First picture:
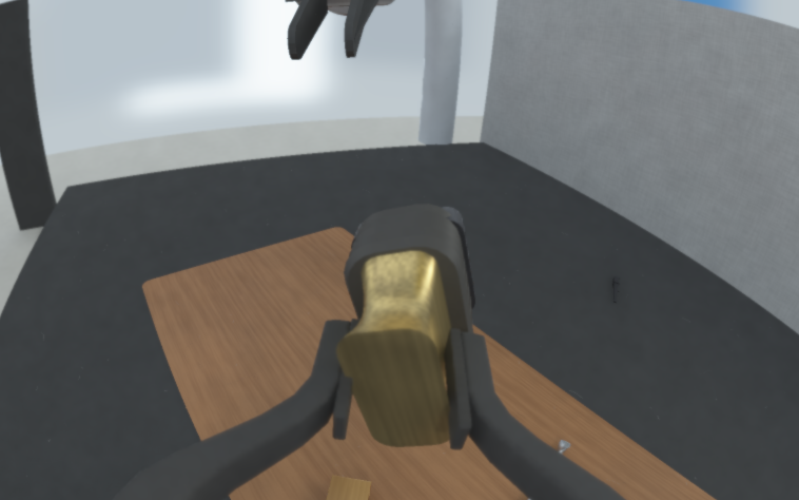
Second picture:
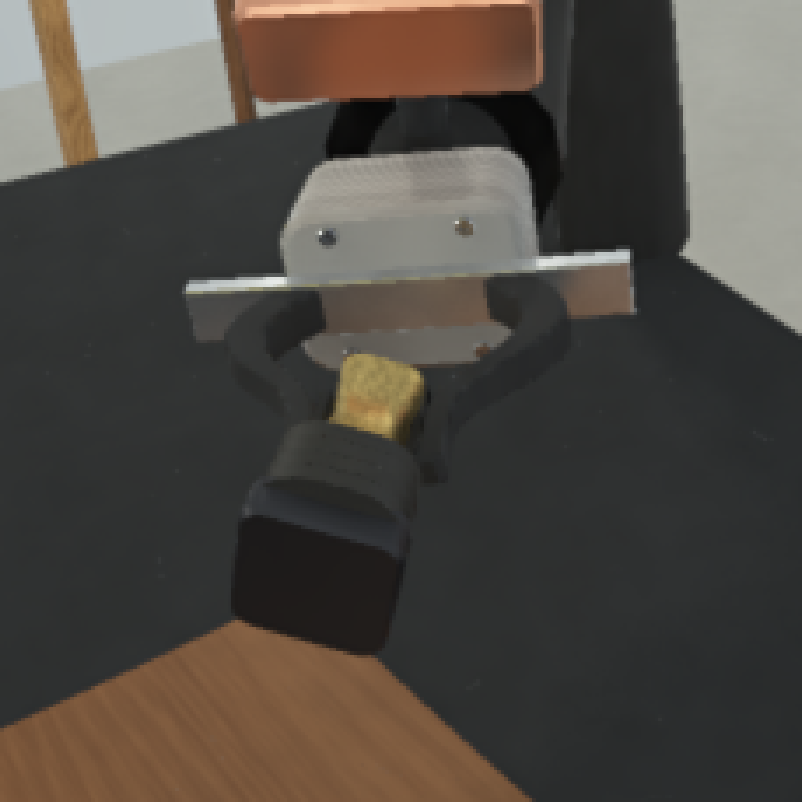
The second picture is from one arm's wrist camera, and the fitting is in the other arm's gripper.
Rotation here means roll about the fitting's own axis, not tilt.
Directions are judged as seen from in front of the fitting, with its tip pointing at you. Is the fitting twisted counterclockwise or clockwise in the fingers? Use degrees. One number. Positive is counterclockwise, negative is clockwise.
-19
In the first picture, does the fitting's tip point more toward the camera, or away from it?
Away
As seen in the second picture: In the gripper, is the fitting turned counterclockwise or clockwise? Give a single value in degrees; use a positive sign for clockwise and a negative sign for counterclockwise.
19
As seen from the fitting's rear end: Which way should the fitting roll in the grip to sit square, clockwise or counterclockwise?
Clockwise
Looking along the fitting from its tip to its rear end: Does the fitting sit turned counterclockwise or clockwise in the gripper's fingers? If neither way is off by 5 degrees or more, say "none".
Clockwise
